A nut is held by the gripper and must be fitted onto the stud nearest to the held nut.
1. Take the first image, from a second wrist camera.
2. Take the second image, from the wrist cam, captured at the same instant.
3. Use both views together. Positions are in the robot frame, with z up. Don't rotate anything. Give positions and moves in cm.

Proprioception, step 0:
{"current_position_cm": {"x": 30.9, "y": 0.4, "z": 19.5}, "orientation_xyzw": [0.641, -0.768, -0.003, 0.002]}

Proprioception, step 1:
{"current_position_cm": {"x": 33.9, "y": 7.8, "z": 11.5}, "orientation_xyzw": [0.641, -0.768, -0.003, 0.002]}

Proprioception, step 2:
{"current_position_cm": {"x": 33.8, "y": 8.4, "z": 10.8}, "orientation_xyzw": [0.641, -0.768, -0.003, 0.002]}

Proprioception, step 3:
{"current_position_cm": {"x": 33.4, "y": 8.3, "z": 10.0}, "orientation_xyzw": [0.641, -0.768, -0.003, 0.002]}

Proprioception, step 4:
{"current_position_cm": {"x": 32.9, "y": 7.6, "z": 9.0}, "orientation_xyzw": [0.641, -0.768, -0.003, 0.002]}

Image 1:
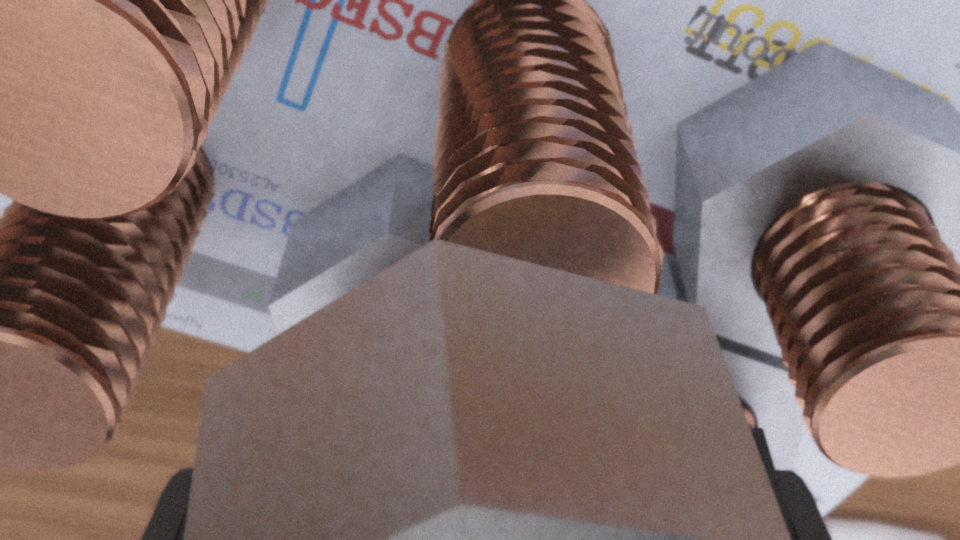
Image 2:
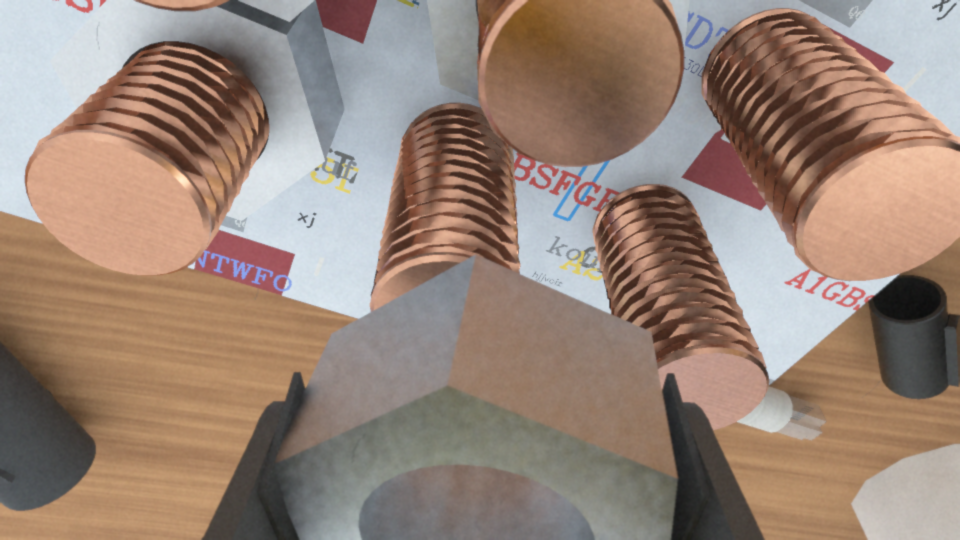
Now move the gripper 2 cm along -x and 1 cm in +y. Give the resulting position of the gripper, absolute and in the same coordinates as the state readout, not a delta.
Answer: {"x": 30.9, "y": 8.6, "z": 9.0}
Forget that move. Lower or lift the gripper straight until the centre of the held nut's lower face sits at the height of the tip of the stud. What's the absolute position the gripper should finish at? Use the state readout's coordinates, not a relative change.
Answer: {"x": 32.9, "y": 7.6, "z": 7.4}
